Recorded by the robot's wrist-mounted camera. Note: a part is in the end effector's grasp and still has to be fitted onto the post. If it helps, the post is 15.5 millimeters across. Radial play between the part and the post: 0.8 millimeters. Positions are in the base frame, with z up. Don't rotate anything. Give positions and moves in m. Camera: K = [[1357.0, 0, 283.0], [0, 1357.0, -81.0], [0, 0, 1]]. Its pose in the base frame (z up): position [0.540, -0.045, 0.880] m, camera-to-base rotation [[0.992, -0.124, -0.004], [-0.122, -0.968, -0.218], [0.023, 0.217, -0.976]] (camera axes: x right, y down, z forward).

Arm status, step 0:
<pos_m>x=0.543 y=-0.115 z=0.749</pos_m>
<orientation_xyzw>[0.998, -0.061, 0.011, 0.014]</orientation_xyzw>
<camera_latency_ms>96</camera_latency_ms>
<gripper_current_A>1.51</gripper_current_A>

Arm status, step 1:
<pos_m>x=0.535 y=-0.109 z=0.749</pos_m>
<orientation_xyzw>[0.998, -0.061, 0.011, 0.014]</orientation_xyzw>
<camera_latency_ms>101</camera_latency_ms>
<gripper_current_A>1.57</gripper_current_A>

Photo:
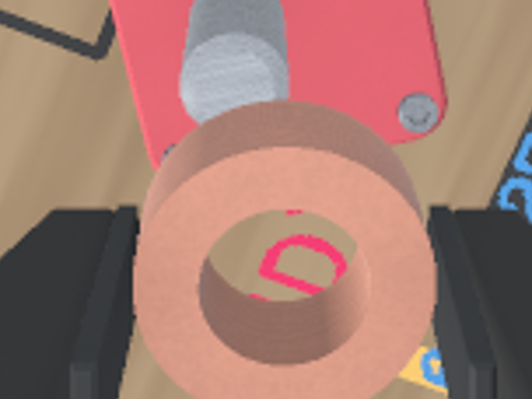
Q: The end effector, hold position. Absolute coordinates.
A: x=0.535 y=-0.109 z=0.749
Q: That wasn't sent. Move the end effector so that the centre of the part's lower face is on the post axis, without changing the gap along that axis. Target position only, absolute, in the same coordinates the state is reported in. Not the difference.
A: x=0.529 y=-0.108 z=0.749
